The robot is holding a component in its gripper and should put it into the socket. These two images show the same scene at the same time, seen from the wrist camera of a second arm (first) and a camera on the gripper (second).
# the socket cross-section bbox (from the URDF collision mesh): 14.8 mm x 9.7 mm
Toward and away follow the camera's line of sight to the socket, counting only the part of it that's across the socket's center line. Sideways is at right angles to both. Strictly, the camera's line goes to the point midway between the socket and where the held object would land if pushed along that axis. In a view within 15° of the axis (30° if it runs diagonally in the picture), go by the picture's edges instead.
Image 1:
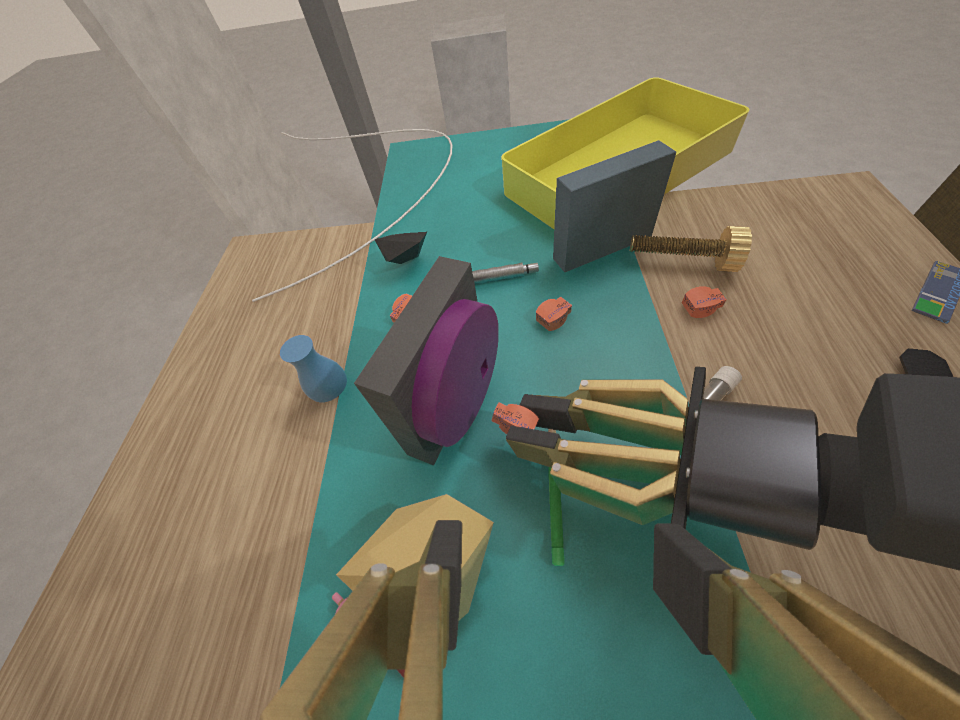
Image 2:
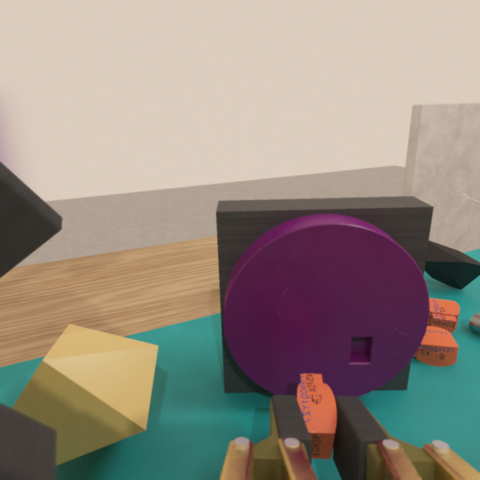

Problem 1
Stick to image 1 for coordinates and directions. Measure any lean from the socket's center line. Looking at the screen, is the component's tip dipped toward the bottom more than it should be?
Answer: No

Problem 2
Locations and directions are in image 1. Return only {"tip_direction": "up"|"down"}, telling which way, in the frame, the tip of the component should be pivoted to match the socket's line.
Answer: {"tip_direction": "down"}

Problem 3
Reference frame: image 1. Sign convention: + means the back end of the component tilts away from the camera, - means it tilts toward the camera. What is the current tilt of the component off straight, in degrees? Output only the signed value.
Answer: +8

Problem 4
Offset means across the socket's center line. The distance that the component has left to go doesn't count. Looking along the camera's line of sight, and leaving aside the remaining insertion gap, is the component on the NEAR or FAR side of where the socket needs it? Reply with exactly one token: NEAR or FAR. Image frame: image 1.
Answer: NEAR

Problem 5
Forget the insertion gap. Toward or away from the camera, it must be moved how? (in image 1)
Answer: Away from the camera

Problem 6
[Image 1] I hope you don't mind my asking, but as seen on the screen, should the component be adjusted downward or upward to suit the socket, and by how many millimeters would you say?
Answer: Upward, 26.9 mm

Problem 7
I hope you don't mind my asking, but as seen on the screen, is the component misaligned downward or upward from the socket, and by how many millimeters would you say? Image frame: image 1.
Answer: Downward, 26.9 mm
